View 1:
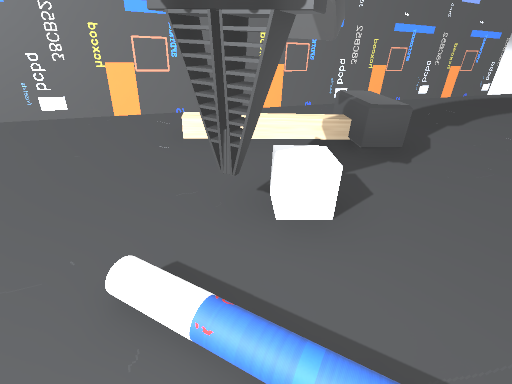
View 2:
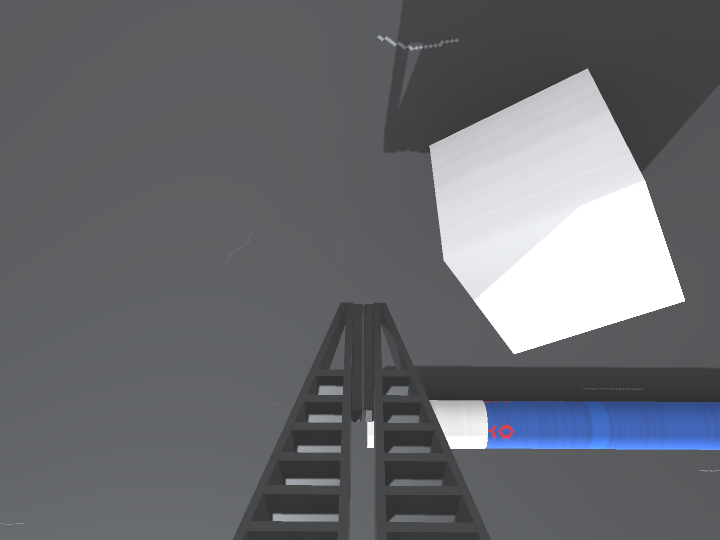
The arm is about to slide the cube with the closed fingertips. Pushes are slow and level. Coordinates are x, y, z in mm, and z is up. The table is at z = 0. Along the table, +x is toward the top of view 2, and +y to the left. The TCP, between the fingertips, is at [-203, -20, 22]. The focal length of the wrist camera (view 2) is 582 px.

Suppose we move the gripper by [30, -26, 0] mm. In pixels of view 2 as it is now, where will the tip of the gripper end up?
[498, 214]

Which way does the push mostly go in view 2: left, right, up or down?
right

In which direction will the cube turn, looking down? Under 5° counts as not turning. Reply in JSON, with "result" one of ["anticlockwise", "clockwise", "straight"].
{"result": "clockwise"}

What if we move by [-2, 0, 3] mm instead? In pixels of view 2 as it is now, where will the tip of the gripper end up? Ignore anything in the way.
[363, 326]

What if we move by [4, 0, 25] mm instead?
[362, 396]

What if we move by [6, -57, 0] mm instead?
[621, 295]

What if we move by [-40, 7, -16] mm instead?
[339, 350]

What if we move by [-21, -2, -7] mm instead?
[370, 339]
